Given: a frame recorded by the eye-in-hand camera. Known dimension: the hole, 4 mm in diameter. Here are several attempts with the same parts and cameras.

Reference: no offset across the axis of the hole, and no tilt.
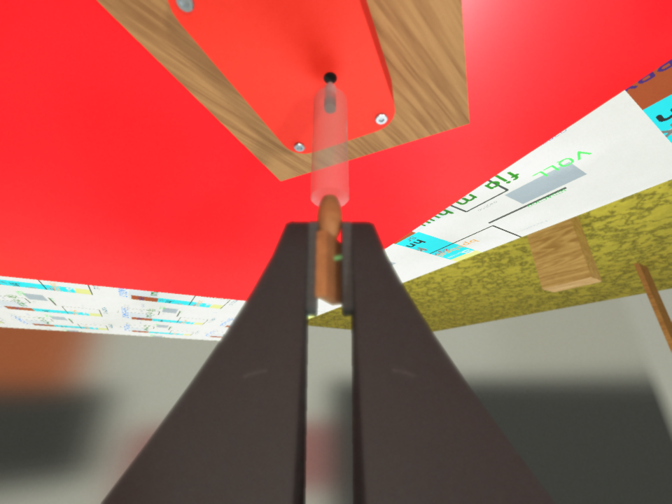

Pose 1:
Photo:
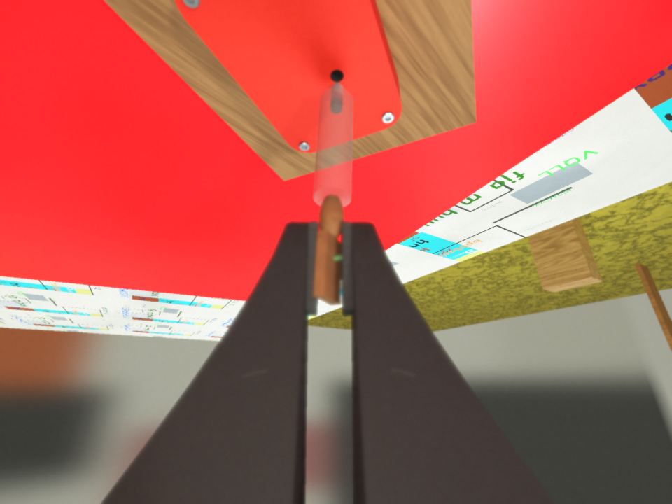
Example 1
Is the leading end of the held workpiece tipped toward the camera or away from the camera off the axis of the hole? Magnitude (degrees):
0°
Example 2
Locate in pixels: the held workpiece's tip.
(337, 84)
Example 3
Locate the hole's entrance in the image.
(337, 76)
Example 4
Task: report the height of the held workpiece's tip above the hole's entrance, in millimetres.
1.8 mm

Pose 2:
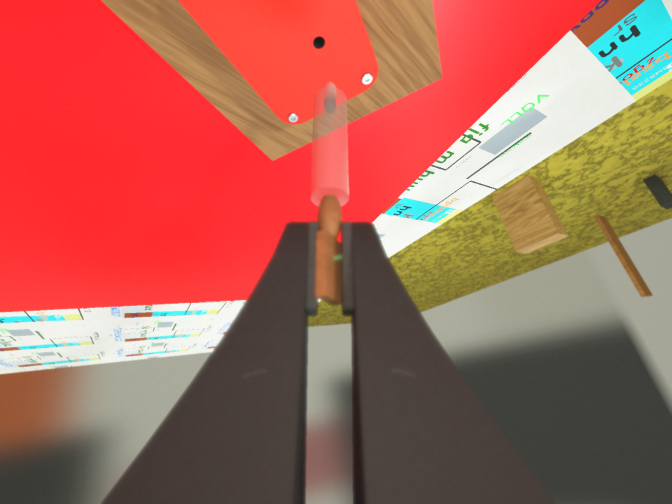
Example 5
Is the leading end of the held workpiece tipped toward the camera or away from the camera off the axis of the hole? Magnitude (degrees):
away, 2°
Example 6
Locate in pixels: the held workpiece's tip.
(330, 84)
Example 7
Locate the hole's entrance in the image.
(319, 42)
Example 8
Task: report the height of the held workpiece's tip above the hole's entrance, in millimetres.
21.6 mm

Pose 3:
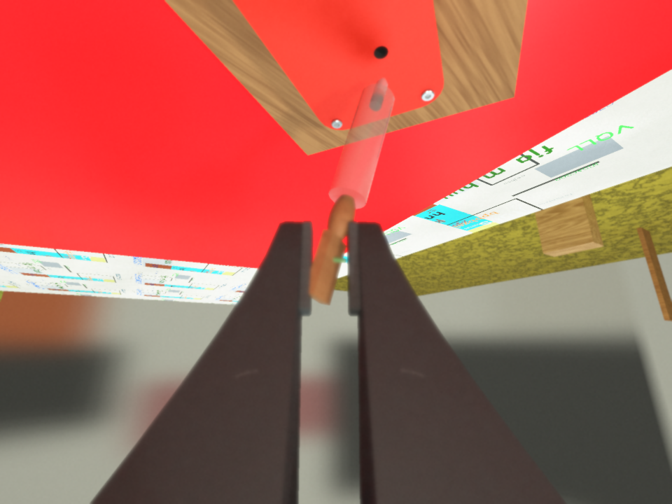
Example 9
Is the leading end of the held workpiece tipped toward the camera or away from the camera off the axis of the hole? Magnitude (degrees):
away, 7°
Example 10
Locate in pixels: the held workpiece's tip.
(383, 80)
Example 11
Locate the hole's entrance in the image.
(381, 52)
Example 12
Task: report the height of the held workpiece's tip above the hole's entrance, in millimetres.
6.0 mm
